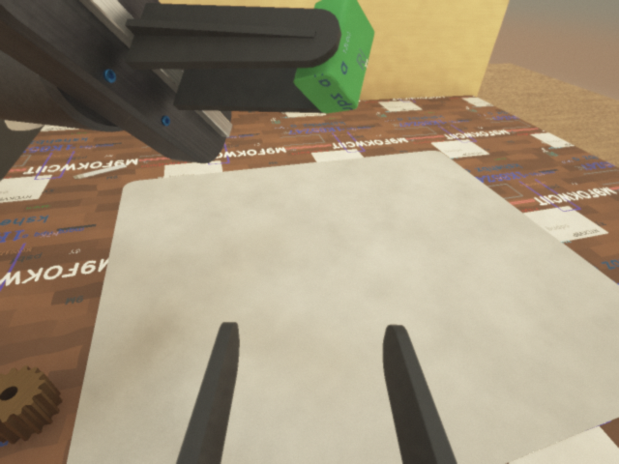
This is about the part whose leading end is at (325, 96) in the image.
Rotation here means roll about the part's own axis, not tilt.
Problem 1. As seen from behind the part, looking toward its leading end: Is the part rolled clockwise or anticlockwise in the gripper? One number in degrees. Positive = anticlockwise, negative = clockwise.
-19.7
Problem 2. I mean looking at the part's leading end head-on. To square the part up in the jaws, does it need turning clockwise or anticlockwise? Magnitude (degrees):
clockwise, 19.7 deg
